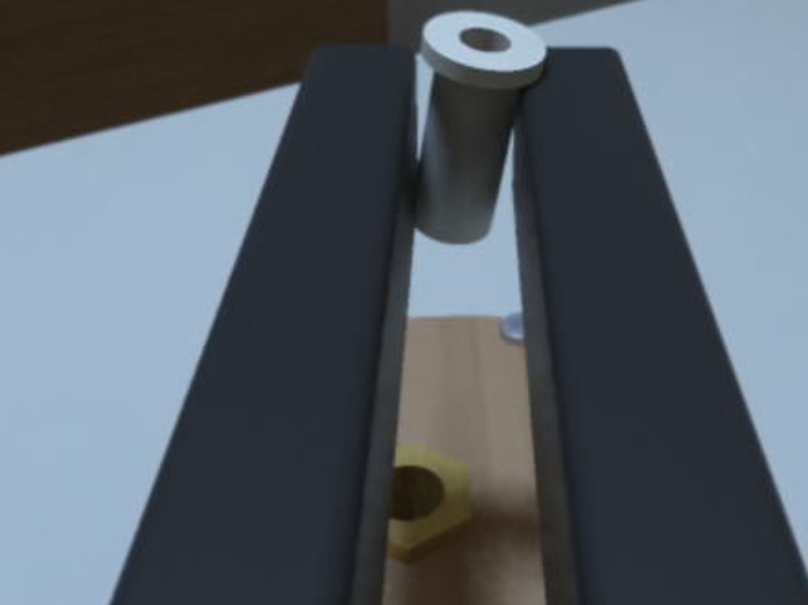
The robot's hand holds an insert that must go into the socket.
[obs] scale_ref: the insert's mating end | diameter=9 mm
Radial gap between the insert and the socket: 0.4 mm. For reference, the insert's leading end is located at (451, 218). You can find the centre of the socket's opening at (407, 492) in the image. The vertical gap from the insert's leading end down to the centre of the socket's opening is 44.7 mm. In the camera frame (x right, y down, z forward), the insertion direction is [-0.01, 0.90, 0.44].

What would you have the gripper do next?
Tilt the insert's tail end 9° left and 6° away from the camera, pivoting on its tip. Shift the insert 6 mm left and 4 mm away from the camera. Then guide it straight in.
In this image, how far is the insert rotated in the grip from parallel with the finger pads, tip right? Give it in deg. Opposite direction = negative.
-9
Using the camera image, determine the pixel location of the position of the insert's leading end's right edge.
(491, 223)
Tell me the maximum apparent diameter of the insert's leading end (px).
82
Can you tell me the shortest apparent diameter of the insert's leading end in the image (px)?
49
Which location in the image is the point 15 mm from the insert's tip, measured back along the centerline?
(473, 101)
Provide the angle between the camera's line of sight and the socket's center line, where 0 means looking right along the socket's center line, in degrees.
44
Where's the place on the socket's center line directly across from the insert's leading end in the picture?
(400, 199)
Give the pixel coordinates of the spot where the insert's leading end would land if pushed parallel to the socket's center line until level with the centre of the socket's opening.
(451, 517)
